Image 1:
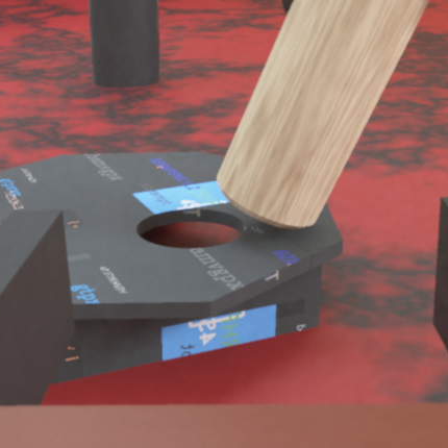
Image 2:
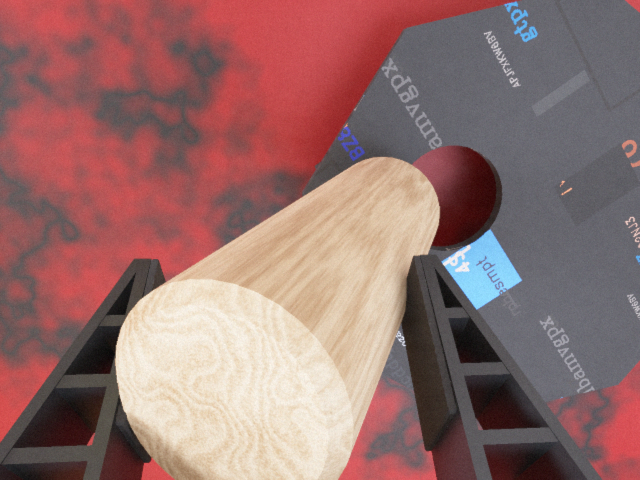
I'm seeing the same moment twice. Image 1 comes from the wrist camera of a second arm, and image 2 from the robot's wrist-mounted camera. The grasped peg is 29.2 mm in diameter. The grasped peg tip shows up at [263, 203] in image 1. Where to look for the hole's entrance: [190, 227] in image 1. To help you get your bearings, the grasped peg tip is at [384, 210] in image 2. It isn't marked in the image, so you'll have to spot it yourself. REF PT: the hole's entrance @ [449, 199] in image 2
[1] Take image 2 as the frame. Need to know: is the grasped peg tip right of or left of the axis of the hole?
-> left
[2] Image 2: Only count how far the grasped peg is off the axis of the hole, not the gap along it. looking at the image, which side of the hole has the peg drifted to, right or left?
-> left
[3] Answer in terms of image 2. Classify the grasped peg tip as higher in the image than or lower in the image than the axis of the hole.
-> lower
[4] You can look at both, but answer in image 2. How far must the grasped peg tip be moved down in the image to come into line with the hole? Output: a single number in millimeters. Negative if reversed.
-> -1
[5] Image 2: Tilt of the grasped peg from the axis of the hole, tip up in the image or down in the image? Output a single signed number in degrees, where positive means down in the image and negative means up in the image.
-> -1
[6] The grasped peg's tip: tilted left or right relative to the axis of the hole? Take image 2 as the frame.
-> right
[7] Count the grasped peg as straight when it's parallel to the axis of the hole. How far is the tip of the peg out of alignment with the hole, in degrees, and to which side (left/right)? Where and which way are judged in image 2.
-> 23 degrees, right
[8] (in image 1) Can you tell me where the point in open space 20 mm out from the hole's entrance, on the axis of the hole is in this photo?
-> [189, 158]
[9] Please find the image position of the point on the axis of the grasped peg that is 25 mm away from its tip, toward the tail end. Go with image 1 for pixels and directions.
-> [303, 120]
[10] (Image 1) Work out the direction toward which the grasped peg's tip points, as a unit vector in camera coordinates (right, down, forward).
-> [-0.35, 0.81, 0.47]
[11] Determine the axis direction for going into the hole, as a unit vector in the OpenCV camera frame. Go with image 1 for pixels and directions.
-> [0.03, 0.91, 0.42]
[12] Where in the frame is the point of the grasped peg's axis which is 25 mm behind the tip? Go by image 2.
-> [361, 238]
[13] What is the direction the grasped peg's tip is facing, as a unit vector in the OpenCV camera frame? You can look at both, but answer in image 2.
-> [0.32, -0.30, 0.90]
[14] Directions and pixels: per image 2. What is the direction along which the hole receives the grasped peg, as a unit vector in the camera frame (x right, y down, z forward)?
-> [-0.07, -0.30, 0.95]
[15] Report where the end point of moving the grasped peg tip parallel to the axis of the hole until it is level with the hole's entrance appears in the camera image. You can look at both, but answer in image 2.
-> [379, 203]
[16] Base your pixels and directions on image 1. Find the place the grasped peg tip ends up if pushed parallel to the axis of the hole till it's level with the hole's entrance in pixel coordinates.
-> [263, 231]
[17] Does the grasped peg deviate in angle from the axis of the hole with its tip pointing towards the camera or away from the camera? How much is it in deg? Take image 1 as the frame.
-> 3° away
